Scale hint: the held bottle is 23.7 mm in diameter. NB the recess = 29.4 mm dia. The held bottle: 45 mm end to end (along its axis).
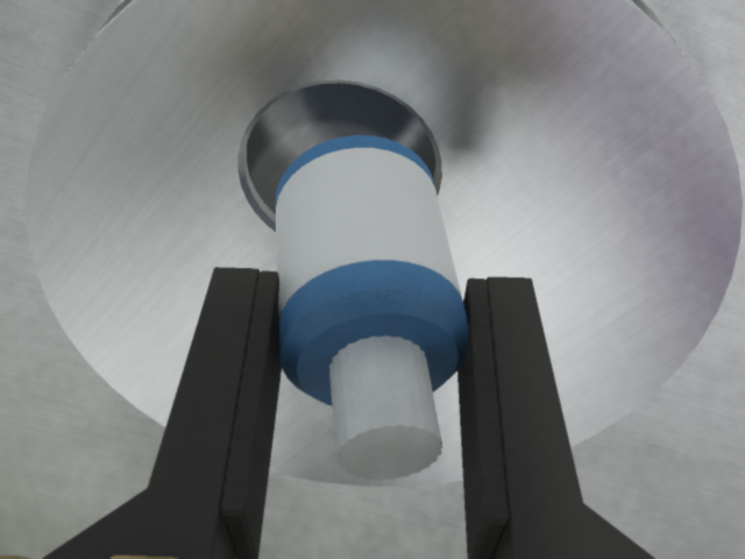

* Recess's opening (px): (339, 174)
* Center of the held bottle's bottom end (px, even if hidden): (354, 191)
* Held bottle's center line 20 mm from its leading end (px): (367, 290)
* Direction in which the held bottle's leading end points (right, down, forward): [-0.10, -0.73, 0.67]
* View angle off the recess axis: 33 degrees
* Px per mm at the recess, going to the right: 6.6
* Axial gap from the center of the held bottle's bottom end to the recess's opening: 2.7 mm
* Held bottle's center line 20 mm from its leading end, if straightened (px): (348, 278)
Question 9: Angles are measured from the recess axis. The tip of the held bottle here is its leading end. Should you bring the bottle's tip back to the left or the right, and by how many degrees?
The right, 8°
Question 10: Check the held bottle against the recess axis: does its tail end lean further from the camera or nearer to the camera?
Further
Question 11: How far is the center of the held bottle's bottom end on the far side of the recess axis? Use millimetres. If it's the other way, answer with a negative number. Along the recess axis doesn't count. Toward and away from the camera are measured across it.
1.0
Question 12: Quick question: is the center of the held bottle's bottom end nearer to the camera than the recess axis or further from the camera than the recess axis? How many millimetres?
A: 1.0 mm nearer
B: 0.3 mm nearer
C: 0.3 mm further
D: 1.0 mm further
D
